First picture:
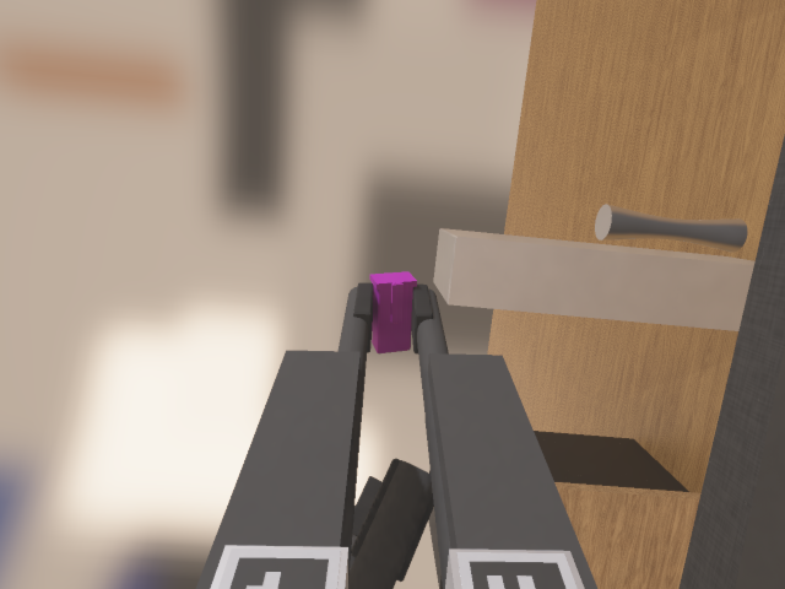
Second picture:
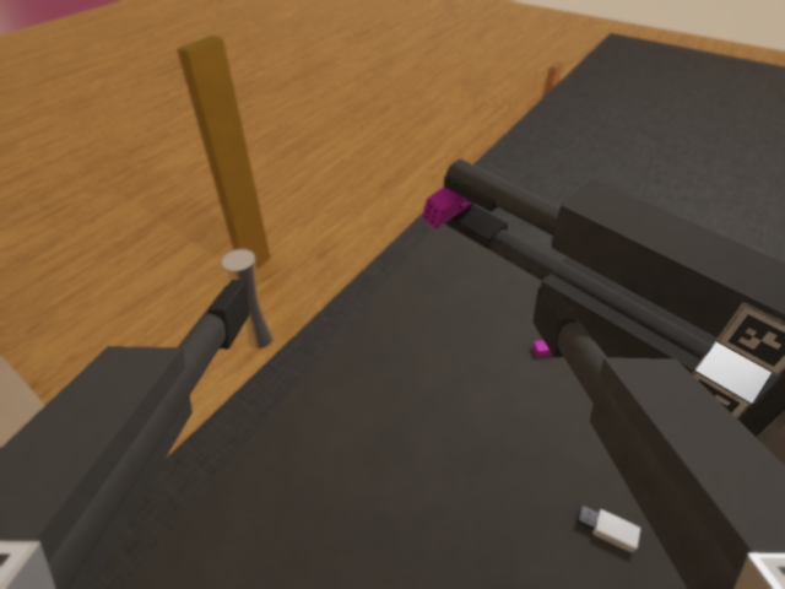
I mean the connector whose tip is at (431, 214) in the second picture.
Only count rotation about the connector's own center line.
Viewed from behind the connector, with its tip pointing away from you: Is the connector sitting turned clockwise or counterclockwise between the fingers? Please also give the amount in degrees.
Counterclockwise, 16 degrees
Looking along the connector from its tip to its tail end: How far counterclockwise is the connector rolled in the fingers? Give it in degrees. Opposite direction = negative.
-16
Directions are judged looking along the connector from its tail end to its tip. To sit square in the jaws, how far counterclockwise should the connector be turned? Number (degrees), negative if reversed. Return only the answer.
-16
